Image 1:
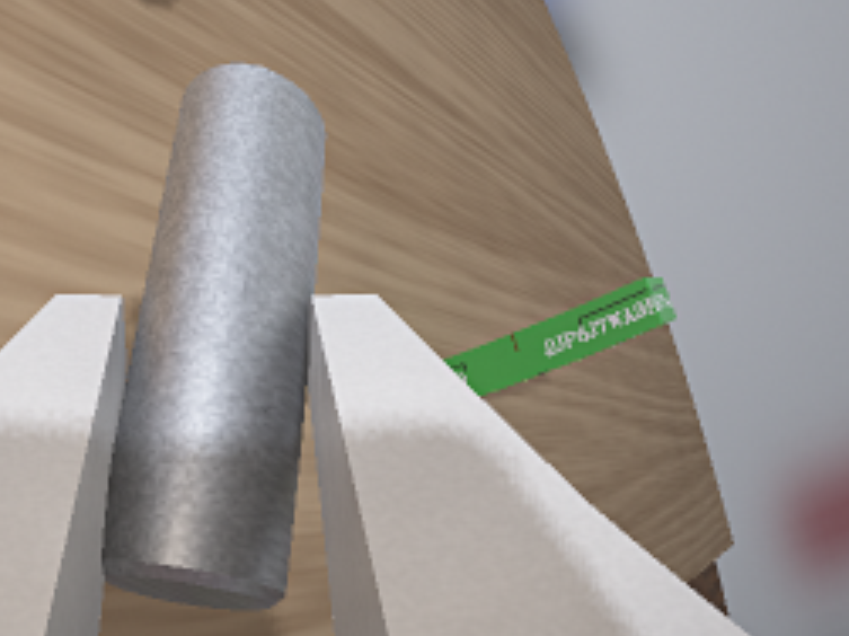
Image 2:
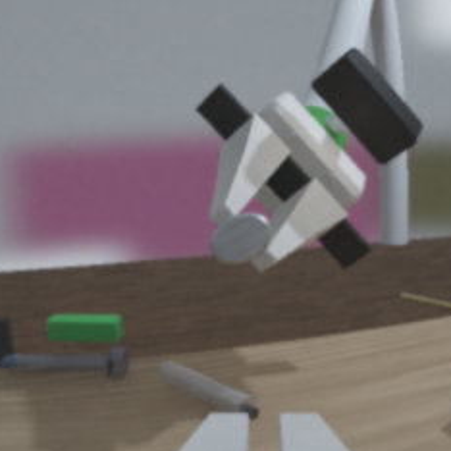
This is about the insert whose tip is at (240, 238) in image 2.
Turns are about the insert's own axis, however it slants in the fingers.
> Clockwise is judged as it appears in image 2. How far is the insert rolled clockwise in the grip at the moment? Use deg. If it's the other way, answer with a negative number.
15.4

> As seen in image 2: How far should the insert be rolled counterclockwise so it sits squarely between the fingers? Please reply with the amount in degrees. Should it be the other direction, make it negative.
15.4

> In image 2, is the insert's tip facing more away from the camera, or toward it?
Toward
